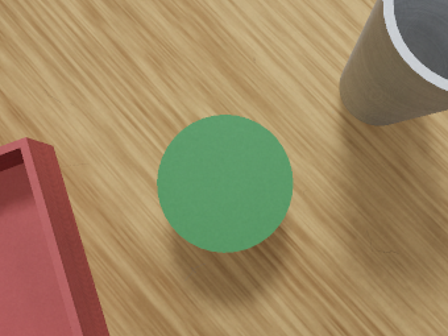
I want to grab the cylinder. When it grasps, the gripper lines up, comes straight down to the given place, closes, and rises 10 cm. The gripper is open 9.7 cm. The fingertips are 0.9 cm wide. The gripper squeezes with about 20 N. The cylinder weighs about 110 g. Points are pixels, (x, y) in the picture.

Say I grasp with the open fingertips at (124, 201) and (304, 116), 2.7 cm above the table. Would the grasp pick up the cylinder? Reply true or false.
true
